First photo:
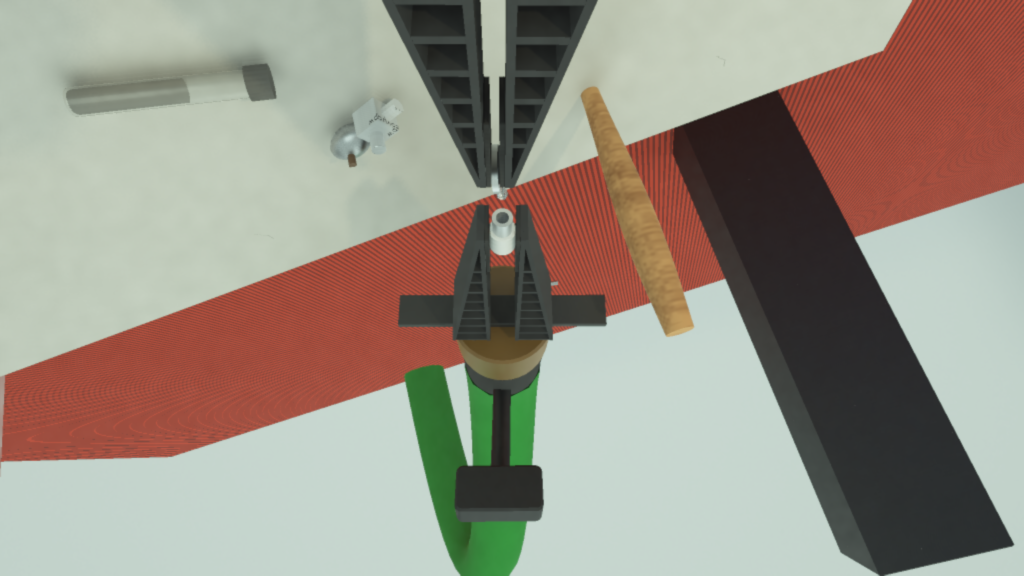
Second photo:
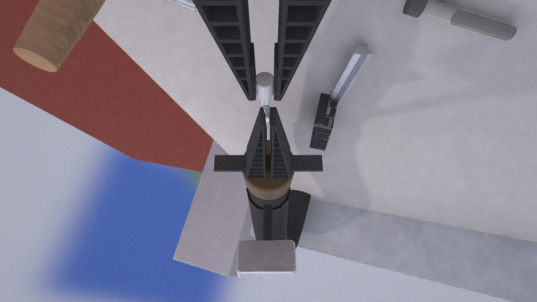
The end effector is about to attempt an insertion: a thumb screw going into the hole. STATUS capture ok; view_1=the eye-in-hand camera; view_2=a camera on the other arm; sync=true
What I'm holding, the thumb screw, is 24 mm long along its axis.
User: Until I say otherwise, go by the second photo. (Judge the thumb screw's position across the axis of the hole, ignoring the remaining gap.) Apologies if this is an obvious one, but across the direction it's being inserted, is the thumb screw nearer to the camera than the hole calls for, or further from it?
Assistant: further
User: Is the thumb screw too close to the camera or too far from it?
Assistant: Too far
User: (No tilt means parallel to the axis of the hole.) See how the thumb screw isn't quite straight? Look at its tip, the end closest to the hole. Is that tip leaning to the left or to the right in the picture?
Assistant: Left
